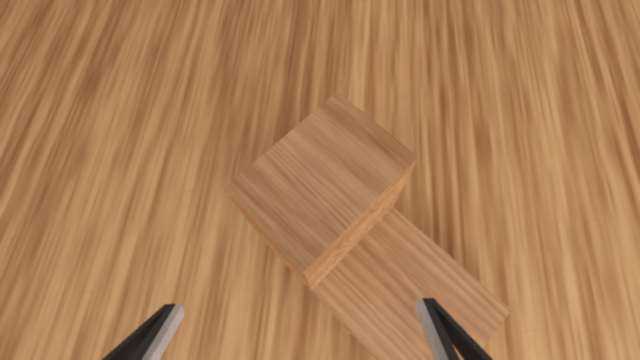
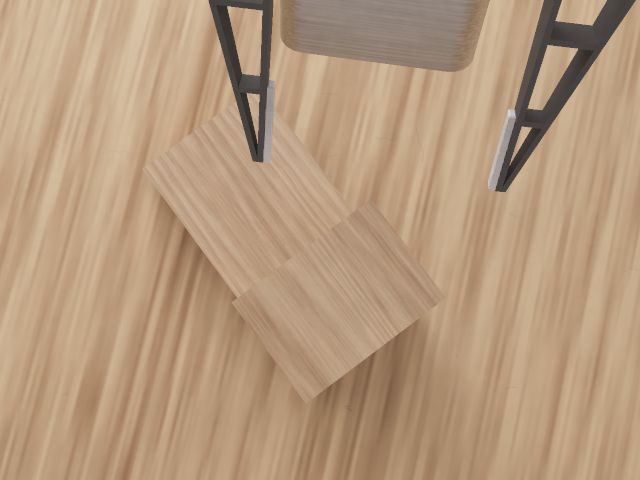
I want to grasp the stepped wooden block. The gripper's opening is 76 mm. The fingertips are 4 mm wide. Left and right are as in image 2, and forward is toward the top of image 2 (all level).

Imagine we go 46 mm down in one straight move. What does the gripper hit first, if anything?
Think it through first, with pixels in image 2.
Path of the gripper's tip: (379, 172) to (370, 194)
Height above the table: 70 mm to 24 mm
Nothing is in the way.
Answer: Nothing
